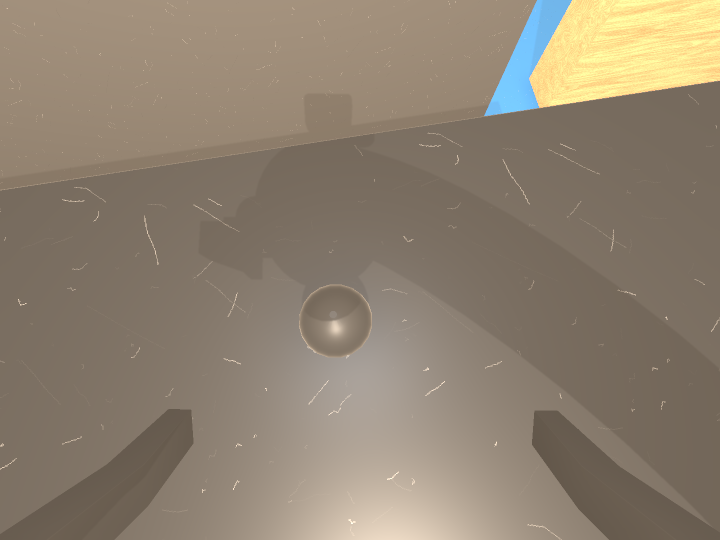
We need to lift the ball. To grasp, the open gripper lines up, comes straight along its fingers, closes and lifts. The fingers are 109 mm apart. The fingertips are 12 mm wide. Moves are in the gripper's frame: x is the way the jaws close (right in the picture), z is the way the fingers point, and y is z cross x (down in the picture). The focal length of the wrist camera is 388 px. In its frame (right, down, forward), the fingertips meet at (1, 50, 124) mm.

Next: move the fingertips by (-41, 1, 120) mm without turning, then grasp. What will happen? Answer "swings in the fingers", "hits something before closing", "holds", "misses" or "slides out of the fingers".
holds
